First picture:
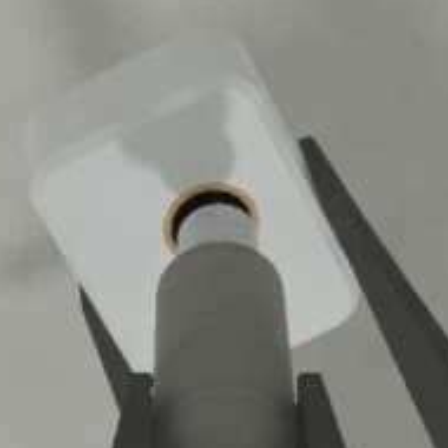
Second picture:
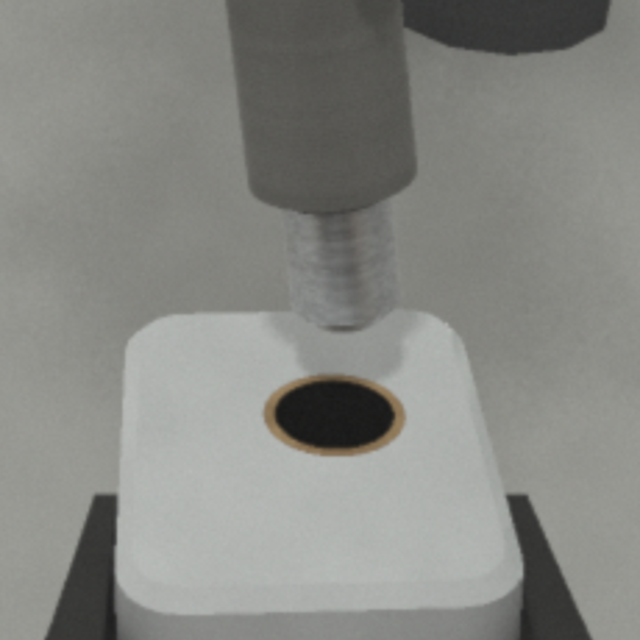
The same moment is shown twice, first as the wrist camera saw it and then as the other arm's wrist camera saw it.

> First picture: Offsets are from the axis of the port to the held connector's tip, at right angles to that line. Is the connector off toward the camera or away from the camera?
toward the camera
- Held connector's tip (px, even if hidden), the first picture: (218, 232)
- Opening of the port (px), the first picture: (211, 225)
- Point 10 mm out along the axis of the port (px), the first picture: (221, 267)
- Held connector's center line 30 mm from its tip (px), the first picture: (223, 382)
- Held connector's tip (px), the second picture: (348, 313)
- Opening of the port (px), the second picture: (334, 414)
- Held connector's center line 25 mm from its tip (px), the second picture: (320, 61)
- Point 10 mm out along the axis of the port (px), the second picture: (335, 318)
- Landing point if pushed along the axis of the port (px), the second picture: (346, 390)
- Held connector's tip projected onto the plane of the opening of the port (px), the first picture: (209, 199)
